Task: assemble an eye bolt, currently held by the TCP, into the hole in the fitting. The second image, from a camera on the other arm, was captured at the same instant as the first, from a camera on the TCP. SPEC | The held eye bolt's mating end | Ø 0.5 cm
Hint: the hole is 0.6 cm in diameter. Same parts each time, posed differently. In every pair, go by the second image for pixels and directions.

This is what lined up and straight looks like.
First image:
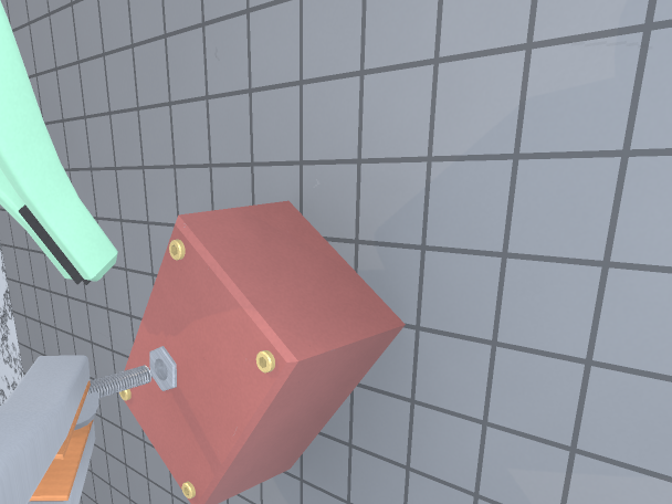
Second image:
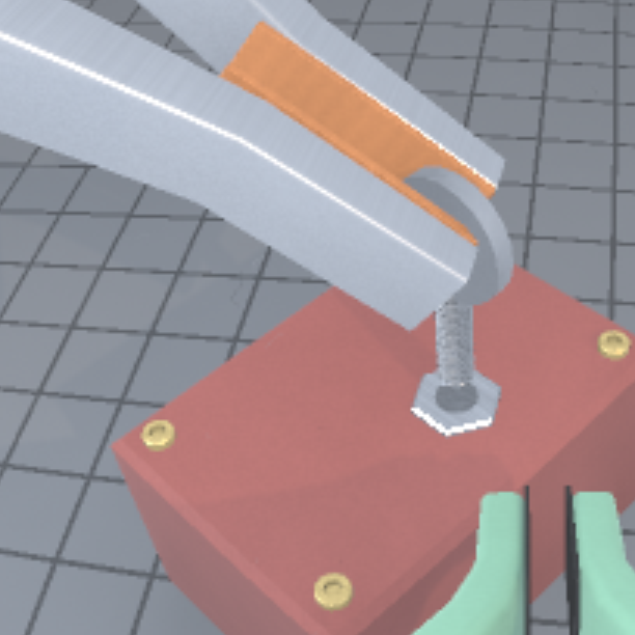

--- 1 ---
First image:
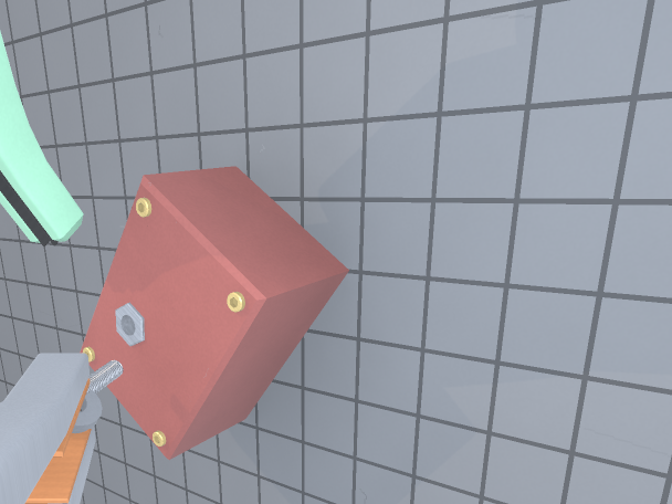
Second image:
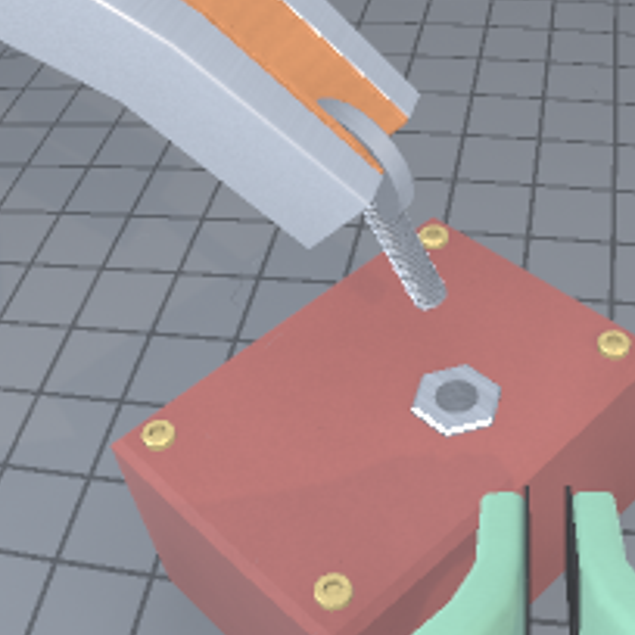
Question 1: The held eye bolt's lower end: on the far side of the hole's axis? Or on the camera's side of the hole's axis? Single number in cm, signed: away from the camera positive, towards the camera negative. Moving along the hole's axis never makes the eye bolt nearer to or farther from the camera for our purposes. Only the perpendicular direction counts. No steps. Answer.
1.0
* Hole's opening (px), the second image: x=456, y=396

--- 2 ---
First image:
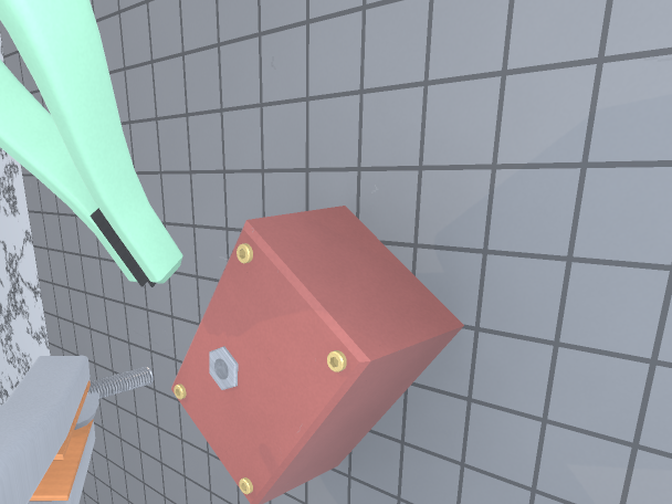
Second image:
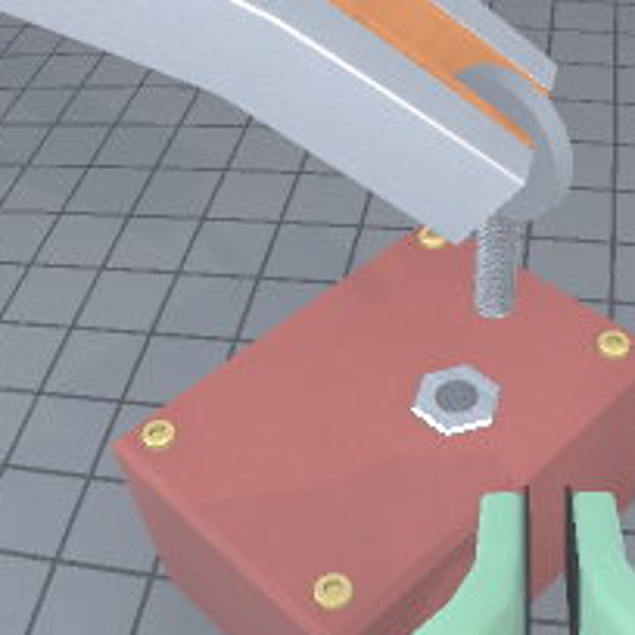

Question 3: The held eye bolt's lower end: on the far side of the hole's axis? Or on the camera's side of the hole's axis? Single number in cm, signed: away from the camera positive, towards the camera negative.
-0.3
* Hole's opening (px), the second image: x=456, y=396

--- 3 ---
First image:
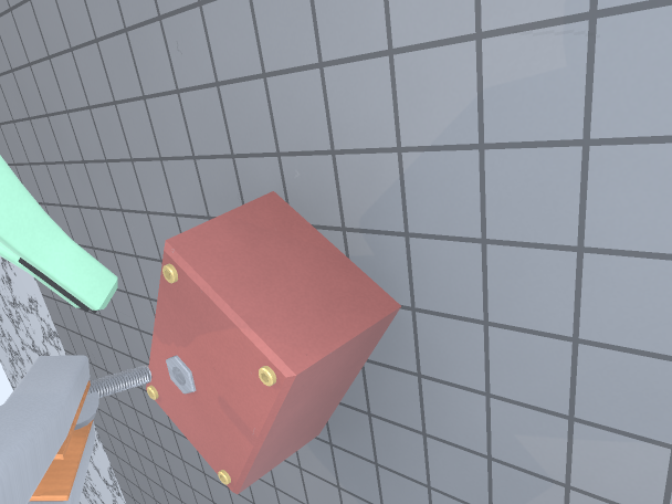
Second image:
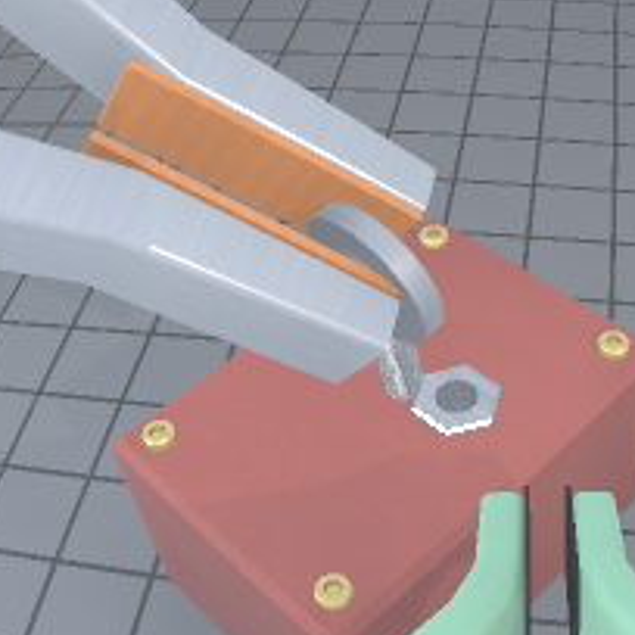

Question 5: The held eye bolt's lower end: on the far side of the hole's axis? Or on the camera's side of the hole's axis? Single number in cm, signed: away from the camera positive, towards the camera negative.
-0.7
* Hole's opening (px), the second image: x=456, y=396

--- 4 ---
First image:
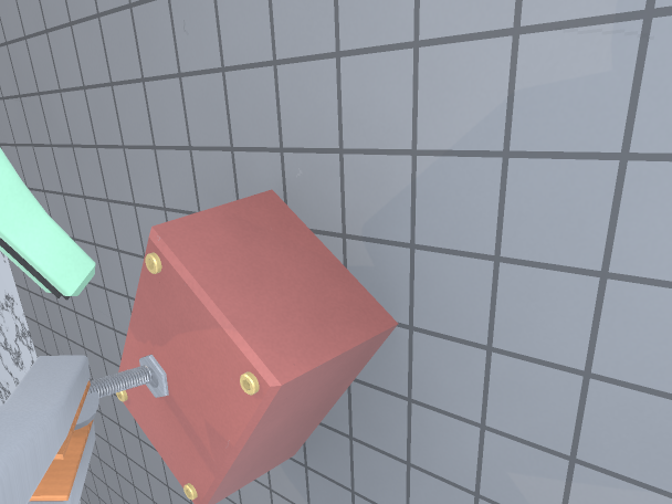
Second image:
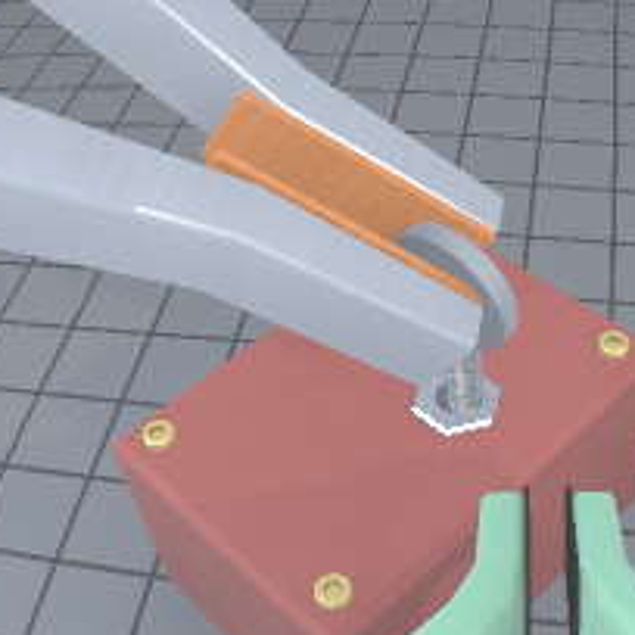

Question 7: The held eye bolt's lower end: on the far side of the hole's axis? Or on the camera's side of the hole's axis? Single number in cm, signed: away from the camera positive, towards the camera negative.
-0.1
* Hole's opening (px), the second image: x=456, y=396

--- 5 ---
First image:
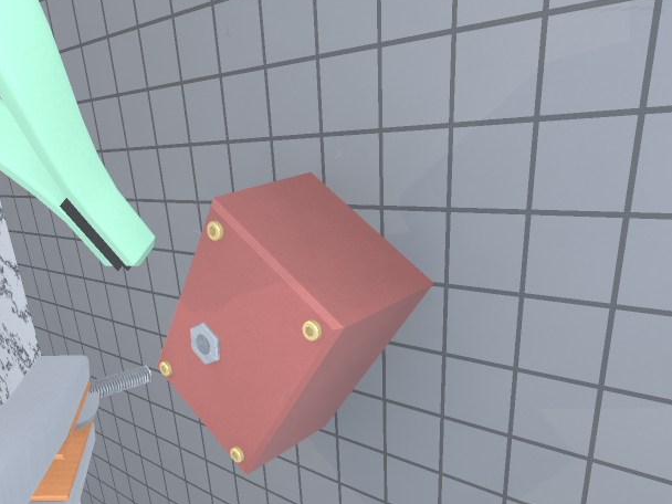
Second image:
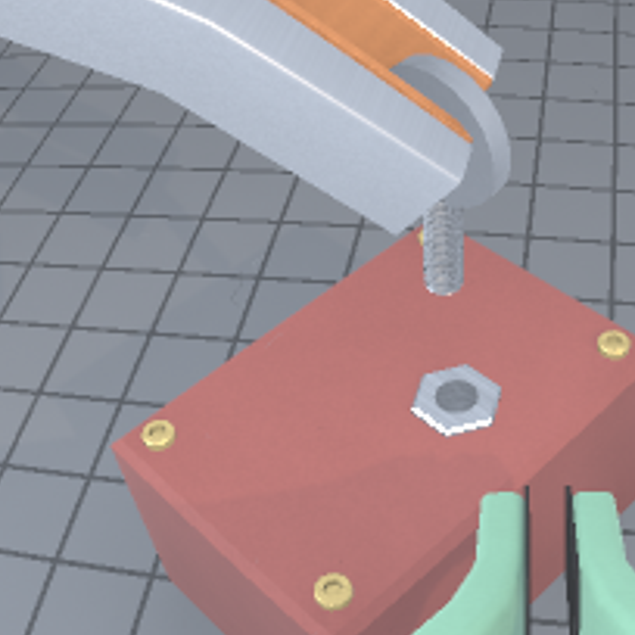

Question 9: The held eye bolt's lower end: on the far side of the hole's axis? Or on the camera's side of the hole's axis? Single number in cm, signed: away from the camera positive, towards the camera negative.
0.1
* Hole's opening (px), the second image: x=456, y=396
